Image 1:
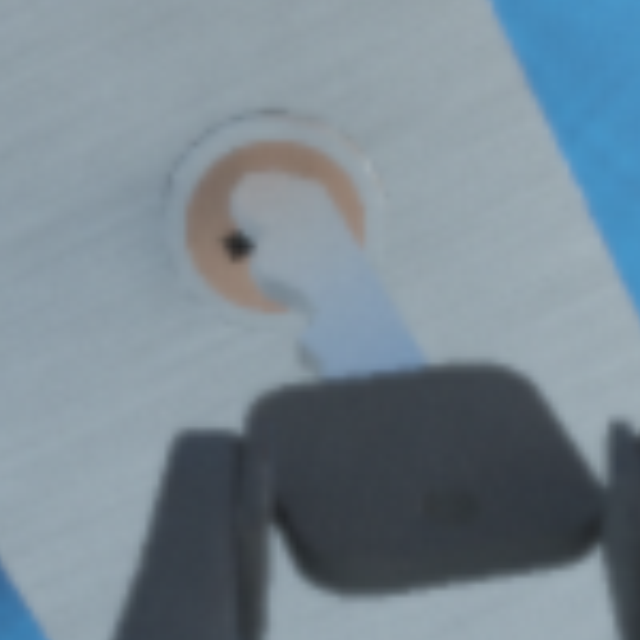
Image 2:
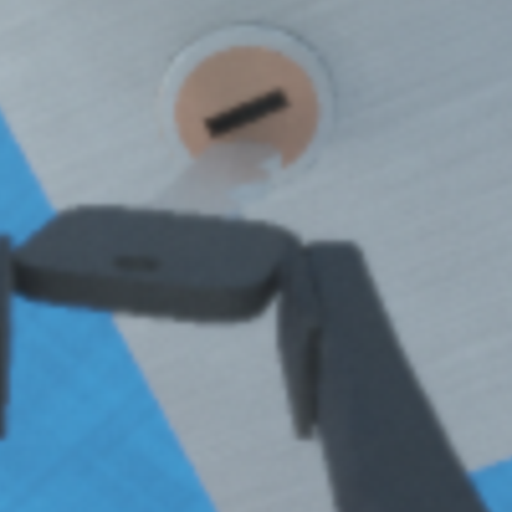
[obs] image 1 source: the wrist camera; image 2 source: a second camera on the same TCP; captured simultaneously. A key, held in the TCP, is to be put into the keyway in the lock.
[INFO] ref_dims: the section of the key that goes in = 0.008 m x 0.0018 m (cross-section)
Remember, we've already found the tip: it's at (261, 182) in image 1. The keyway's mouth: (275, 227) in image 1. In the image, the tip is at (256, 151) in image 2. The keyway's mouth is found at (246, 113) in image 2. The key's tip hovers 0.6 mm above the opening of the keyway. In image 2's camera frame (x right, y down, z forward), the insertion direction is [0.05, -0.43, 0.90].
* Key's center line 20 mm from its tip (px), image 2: (211, 200)
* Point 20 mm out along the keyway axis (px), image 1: (282, 319)
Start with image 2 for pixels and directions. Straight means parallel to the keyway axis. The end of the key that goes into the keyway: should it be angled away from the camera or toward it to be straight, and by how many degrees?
Toward the camera, 12°
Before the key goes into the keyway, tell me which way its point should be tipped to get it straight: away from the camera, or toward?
Toward
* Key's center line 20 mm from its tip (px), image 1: (333, 315)
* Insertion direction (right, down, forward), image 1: [-0.05, -0.38, 0.92]
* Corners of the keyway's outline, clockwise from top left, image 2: (202, 120), (281, 86), (291, 106), (211, 139)
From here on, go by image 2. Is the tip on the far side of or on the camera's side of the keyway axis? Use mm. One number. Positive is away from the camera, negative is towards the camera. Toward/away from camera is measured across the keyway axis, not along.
4
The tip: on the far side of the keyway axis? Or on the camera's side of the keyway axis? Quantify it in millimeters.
4 mm to the far side
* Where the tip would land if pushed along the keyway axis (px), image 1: (260, 180)
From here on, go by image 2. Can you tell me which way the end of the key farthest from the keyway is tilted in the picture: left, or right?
Left
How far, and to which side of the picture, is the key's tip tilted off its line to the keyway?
12° to the right
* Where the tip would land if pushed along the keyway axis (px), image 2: (256, 149)
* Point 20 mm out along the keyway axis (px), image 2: (252, 201)
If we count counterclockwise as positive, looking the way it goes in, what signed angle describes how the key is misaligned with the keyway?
-26°
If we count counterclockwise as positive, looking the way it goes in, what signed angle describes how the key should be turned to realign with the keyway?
26°
